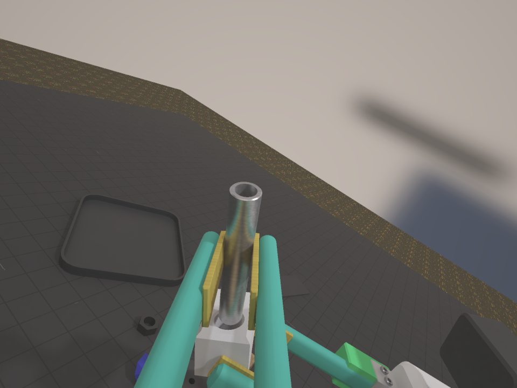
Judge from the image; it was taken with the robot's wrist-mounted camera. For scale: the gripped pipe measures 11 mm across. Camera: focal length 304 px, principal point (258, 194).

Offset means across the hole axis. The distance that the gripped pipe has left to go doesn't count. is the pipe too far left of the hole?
no

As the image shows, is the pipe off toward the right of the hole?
Yes

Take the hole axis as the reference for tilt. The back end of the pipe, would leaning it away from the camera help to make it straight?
Yes

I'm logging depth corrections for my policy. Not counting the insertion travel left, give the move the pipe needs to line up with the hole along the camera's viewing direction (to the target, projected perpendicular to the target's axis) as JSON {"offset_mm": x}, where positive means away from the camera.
{"offset_mm": 3}

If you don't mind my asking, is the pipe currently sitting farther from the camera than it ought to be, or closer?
closer

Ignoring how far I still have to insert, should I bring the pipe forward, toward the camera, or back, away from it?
I should bring it back.

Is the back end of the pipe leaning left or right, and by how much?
Right, 2°

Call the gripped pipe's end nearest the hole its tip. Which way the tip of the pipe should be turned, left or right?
It should be turned to the right.

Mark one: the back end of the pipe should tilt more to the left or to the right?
left
